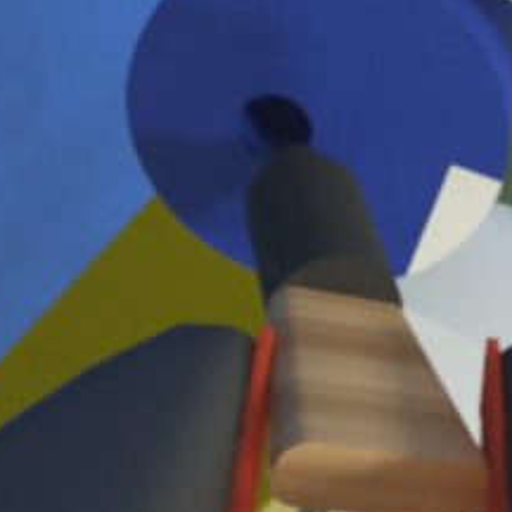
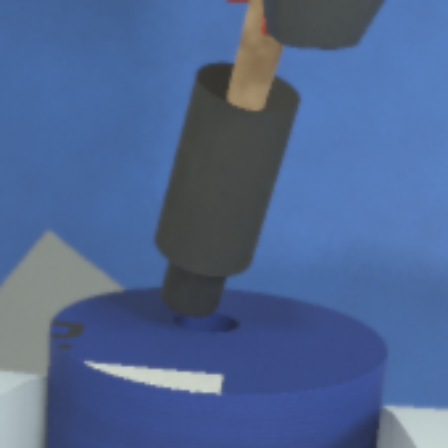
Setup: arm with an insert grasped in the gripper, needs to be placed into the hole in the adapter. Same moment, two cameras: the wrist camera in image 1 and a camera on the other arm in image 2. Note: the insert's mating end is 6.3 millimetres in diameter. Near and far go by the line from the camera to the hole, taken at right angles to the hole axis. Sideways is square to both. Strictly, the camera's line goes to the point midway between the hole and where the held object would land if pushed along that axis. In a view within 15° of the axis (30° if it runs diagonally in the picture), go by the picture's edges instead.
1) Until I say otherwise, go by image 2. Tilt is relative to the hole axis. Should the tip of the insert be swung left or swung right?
It should be swung right.
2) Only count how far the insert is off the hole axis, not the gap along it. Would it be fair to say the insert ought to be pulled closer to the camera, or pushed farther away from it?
pushed
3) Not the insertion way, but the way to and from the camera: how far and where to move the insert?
3 mm farther from the camera
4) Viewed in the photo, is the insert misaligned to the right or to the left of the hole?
Left
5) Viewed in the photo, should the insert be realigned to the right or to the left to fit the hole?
Right
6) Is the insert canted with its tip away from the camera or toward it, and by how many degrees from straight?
Tip away from the camera, 17°
